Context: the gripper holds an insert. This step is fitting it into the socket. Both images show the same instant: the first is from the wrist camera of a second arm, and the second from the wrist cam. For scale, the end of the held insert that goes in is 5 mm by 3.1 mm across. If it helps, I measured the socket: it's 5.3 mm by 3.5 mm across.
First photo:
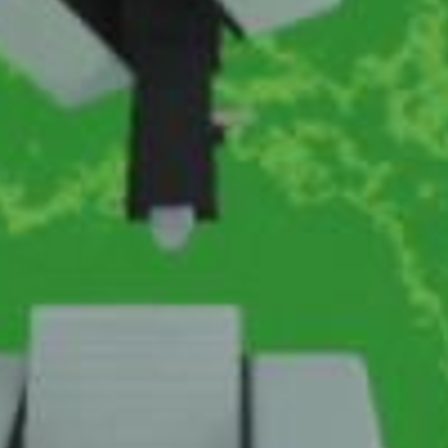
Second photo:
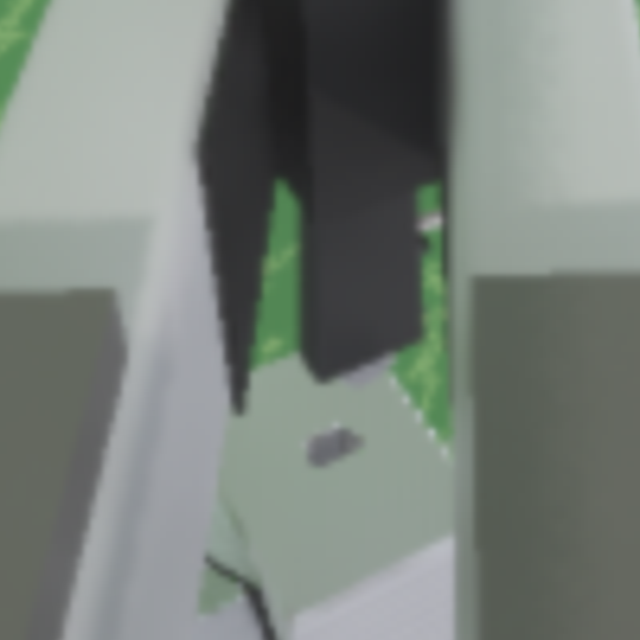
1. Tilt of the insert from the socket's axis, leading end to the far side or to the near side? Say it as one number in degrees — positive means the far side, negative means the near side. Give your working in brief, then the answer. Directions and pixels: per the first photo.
Leading end at (171, 251)
30 mm back along its center line: (173, 17)
If it were straight, that would be at (174, 26)
The difference has a component of 9.9 px to the near side
At about 5.48 px/mm, that's 9.9 / 5.48 = 1.8 mm
Its rear end leans asin(1.8 / 30) = 3° that way, so its leading end points to the far side
Final answer: +3
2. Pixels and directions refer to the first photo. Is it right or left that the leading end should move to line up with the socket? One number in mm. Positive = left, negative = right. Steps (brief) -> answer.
Leading end at (171, 251), socket at (156, 359)
Gap along the axis ≈ 11.6 mm
Pushed straight in, it lands at (169, 346)
Its miss has a component of 13.7 px right
Scale that way ≈ 8.97 px/mm
Offset = 13.7 / 8.97 = 1.5 mm
Final answer: +1.5
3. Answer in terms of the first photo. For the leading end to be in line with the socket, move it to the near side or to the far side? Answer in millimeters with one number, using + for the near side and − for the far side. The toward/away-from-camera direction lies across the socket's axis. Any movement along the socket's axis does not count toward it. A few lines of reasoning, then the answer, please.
The first photo: leading end at (171, 251), socket at (156, 359)
The second photo: leading end at (362, 378), socket at (331, 444)
Let g be the gap along the axis, d the offset away from the first photo's camera, and s the offset to the right in the first photo
s ≈ 1.5 mm
In the first photo it looks 12.2 mm out along the axis: 0.93 g - 0.37 d = 12.2
In the second photo it looks 5.4 mm out along the axis: 0.65 g + 0.68 d + 0.34 s = 5.4
Solving: g = 11.6 mm, d = -3.9 mm
Final answer: -3.9
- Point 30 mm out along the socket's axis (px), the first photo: (160, 128)
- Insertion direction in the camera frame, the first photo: [0.00, 0.96, -0.29]
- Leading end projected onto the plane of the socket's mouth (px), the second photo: (367, 465)
